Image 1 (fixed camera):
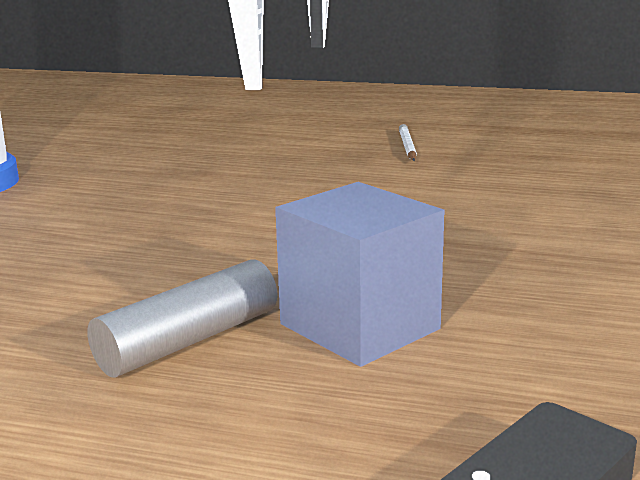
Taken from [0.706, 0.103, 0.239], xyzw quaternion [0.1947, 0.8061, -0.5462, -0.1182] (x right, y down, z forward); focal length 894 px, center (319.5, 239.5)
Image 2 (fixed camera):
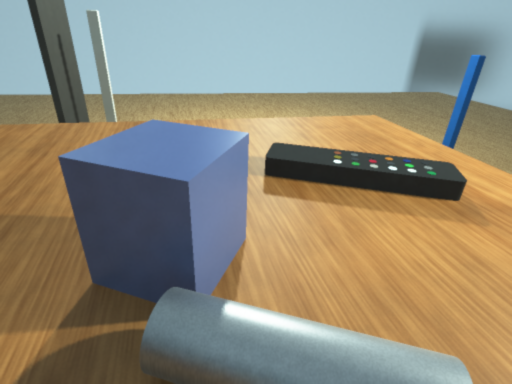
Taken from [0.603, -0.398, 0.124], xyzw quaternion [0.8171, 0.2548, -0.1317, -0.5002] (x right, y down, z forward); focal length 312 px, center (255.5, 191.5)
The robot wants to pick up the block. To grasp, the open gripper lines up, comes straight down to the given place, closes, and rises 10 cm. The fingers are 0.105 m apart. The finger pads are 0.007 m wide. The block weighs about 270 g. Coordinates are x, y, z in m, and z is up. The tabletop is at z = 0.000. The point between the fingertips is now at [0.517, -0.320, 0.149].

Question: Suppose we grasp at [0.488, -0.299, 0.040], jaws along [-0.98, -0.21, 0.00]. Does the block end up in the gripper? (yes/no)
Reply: yes
